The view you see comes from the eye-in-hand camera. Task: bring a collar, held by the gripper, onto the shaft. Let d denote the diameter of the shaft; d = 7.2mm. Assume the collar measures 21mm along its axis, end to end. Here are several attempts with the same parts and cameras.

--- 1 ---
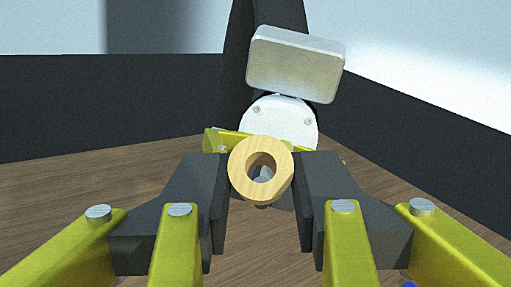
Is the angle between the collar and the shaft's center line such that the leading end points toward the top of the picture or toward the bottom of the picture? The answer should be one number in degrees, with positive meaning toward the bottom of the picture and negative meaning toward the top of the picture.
0.0
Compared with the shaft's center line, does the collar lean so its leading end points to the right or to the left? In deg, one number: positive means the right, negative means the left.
0.0
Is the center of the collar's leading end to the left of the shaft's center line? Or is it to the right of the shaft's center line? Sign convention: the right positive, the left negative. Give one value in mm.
0.0
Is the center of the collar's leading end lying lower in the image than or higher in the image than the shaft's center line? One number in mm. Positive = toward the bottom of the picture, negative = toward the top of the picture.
0.0
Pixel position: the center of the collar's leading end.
(261, 177)
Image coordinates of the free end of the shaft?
(261, 186)
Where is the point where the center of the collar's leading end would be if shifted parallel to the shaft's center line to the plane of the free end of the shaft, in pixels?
(261, 186)
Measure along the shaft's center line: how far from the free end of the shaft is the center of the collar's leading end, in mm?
Unclear when looking along the axis: about 14 to 29 mm. A look from the side would help.

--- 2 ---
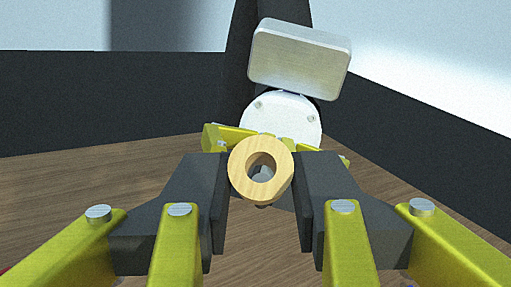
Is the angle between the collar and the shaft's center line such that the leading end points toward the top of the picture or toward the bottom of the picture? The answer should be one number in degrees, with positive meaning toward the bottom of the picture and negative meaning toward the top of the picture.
0.0
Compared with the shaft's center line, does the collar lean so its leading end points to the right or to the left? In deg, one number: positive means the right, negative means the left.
0.0
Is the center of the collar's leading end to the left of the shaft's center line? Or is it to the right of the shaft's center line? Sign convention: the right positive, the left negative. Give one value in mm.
0.0
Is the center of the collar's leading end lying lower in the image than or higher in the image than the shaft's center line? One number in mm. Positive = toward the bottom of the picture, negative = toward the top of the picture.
0.0
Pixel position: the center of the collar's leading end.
(261, 177)
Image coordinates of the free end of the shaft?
(261, 183)
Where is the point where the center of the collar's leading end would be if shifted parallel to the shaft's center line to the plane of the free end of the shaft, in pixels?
(261, 183)
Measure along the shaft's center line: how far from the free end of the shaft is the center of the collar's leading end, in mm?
Unclear when looking along the axis: about 5 to 20 mm. A look from the side would help.

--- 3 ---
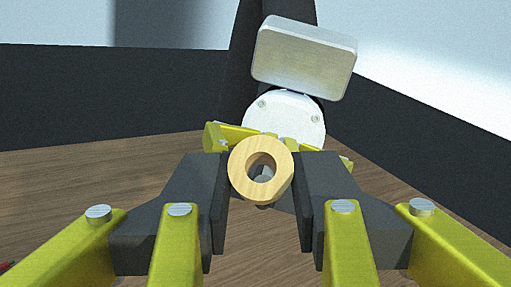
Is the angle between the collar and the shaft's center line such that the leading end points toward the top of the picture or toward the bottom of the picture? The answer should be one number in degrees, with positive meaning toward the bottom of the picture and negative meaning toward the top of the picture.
0.0
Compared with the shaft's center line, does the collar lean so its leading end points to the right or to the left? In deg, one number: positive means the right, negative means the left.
0.0
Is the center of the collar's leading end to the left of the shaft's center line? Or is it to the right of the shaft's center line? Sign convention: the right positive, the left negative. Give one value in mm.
-0.7
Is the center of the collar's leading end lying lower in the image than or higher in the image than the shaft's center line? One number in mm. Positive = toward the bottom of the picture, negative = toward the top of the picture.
-1.2
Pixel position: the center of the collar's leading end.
(261, 177)
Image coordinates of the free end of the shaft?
(263, 185)
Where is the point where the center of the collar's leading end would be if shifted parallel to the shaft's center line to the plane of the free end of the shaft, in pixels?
(261, 181)
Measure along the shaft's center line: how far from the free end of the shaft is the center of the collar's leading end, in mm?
Unclear when looking along the axis: about 2 to 15 mm. A look from the side would help.

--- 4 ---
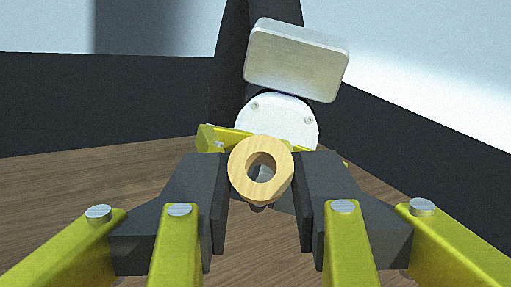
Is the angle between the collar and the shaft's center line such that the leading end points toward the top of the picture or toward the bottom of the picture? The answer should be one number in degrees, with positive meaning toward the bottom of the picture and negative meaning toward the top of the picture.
-0.8
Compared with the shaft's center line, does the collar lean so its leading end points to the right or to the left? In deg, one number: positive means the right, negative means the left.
+2.2
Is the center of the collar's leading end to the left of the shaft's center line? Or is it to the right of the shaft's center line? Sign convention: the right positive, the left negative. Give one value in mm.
-2.0
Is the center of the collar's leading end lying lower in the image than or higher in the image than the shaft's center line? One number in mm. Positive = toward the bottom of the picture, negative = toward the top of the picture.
-0.7
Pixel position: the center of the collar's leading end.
(261, 177)
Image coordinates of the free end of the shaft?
(266, 184)
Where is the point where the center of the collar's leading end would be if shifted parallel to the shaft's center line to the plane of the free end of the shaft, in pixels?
(259, 181)
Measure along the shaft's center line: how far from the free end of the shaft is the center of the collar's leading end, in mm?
Unclear when looking along the axis: about 0 to 13 mm. A look from the side would help.

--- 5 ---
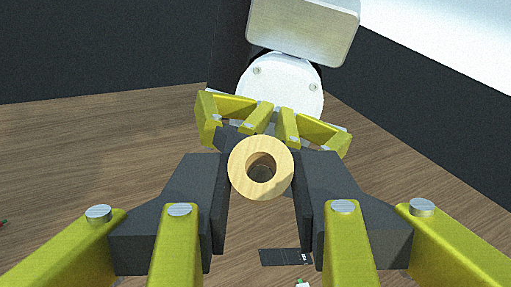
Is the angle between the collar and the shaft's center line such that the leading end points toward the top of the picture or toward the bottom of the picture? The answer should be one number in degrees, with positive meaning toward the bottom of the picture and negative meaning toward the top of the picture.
+7.6
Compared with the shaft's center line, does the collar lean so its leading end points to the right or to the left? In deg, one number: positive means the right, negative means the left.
+1.1
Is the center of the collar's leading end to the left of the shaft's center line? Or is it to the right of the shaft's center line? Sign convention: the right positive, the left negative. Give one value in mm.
0.0
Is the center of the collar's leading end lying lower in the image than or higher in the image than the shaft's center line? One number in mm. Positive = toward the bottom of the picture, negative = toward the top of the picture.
+0.1
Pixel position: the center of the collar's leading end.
(261, 177)
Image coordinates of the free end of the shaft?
(260, 176)
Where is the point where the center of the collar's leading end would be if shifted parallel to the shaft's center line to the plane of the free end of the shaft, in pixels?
(260, 177)
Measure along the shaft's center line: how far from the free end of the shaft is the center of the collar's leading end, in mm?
Unclear when looking along the axis: about 0 to 7 mm. A look from the side would help.

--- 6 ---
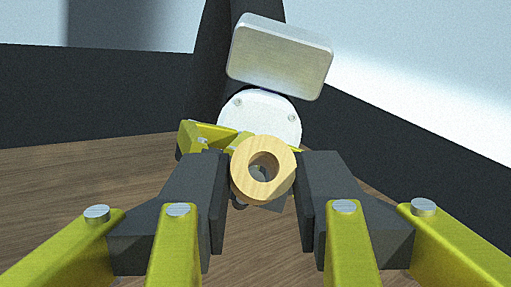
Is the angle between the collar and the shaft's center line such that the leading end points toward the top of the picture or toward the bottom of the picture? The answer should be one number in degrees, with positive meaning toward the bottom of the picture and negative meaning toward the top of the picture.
0.0
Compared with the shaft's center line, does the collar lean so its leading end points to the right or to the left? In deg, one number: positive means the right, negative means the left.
+0.1
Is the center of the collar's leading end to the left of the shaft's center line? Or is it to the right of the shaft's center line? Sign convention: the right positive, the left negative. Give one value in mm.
+0.1
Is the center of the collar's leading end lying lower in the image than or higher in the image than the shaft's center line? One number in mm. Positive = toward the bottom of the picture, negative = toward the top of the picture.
0.0
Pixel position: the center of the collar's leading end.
(256, 177)
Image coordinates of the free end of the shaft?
(254, 181)
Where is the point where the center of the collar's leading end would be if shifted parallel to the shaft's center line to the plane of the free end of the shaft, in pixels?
(254, 181)
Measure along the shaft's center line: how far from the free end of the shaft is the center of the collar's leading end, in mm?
Unclear when looking along the axis: about 0 to 11 mm. A look from the side would help.

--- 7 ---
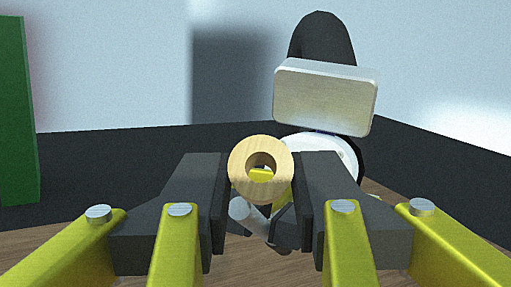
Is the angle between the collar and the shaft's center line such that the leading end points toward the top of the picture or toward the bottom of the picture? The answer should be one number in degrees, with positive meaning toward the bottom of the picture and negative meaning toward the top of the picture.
-9.6
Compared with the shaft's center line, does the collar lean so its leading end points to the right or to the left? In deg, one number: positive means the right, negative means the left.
-10.8
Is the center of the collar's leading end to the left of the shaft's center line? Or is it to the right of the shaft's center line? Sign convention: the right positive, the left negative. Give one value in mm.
+7.1
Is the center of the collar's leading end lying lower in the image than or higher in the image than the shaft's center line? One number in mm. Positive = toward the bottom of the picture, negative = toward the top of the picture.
-8.3
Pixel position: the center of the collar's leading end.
(261, 177)
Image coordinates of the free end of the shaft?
(239, 208)
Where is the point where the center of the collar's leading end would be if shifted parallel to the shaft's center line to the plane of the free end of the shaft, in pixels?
(262, 180)
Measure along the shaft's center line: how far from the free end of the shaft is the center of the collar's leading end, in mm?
2.8 mm

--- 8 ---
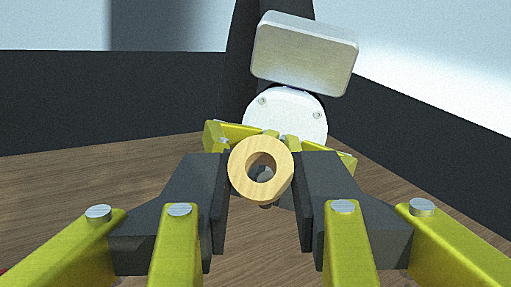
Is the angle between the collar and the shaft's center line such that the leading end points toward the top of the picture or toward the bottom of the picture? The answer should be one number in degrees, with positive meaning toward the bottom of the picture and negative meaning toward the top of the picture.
0.0
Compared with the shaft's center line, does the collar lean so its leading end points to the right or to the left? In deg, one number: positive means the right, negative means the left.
0.0
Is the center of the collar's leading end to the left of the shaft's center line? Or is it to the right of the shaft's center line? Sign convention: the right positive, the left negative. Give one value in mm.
-2.2
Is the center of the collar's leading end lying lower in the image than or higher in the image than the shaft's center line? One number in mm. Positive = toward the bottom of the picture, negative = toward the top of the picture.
-0.5
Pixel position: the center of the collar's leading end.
(261, 177)
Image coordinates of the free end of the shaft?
(268, 181)
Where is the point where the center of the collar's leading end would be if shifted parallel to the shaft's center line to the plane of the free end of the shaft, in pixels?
(261, 180)
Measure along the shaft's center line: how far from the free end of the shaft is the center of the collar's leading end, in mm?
Unclear when looking along the axis: about 0 to 10 mm. A look from the side would help.
